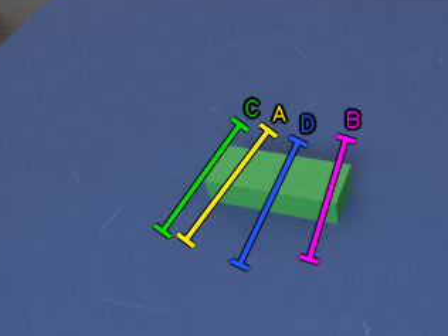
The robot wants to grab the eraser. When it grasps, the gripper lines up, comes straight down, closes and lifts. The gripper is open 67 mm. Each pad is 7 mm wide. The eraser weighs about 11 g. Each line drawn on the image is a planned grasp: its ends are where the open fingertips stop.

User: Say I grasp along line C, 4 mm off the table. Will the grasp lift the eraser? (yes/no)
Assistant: no
